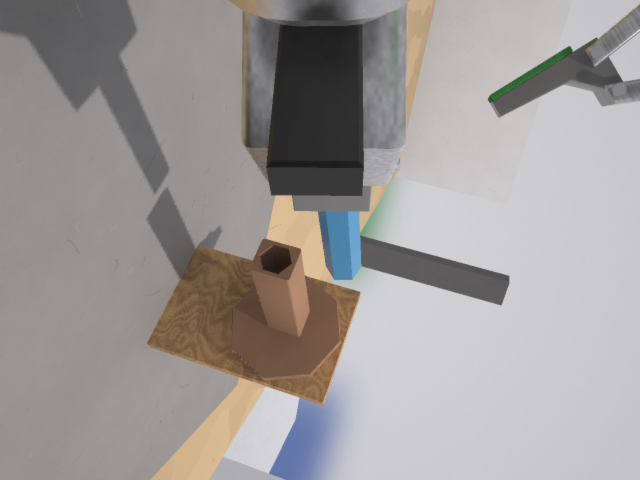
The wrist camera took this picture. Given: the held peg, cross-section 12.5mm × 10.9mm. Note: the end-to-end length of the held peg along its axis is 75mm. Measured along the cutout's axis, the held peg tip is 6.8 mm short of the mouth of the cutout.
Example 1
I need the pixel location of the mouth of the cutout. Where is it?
(275, 259)
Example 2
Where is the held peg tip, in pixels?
(343, 266)
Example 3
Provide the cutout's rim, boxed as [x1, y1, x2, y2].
[259, 244, 291, 273]
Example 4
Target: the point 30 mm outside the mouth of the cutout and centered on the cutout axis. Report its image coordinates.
(265, 214)
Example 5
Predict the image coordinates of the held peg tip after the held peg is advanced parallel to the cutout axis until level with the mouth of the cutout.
(343, 275)
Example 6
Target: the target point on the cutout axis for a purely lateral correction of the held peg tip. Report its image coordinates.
(273, 249)
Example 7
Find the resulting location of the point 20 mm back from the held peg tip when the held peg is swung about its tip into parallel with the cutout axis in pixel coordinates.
(343, 237)
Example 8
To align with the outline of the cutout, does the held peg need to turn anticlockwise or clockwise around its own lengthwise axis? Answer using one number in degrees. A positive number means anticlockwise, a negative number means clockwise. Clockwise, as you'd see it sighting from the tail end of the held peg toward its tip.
-17
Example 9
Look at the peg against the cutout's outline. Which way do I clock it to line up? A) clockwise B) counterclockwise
A
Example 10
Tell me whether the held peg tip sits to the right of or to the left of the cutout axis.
right
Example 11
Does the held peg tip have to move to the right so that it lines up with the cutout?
no
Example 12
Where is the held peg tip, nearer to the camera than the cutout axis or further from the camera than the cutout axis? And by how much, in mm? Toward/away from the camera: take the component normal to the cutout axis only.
10.1 mm nearer
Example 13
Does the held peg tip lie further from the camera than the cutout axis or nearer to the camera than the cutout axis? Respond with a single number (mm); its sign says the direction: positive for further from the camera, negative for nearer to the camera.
-10.1
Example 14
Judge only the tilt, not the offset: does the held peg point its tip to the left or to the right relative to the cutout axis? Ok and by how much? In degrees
2° right
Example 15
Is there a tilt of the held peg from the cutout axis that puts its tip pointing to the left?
no
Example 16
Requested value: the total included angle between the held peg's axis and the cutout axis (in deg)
2
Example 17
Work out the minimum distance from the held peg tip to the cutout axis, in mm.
26.1
